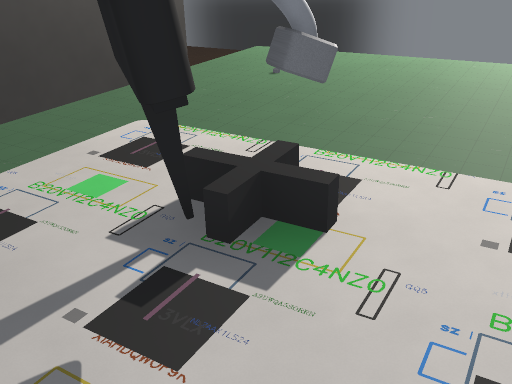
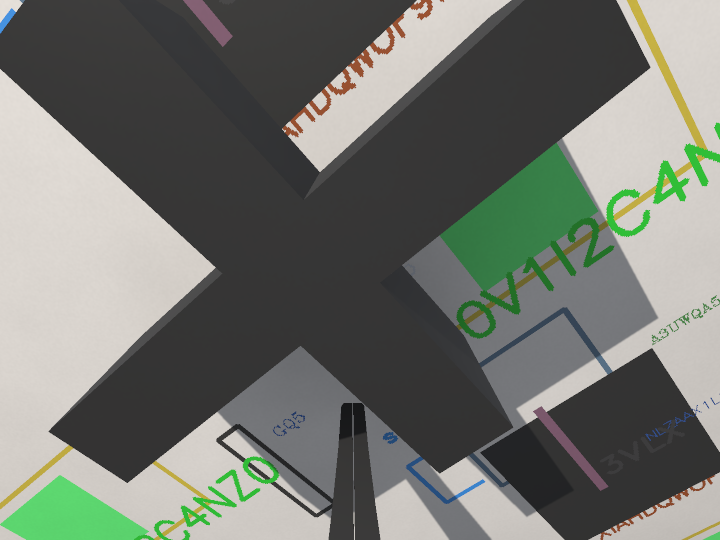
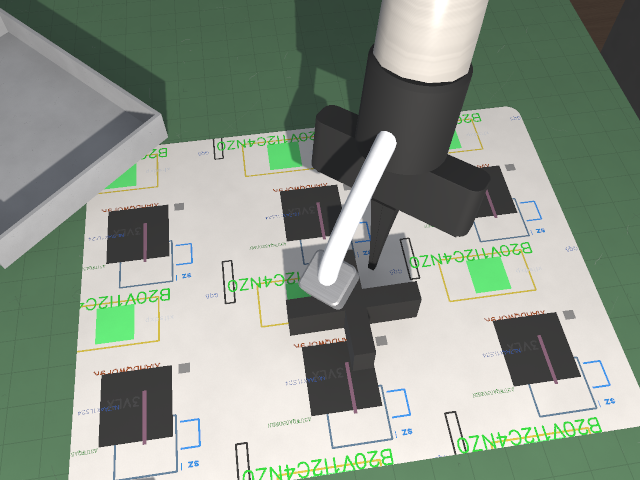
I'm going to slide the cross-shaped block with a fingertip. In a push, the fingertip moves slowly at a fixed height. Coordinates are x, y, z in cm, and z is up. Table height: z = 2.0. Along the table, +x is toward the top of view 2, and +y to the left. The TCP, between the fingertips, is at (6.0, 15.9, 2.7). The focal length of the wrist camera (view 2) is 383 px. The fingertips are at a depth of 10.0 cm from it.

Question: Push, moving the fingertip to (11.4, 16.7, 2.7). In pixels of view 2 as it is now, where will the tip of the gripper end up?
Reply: (312, 200)

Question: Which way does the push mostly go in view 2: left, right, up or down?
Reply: up

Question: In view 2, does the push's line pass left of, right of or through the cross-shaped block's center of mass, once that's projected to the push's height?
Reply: Through it

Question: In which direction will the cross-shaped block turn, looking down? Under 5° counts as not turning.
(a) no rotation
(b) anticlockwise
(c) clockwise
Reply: a

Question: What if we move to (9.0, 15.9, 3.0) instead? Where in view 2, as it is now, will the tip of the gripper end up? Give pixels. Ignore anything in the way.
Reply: (351, 309)
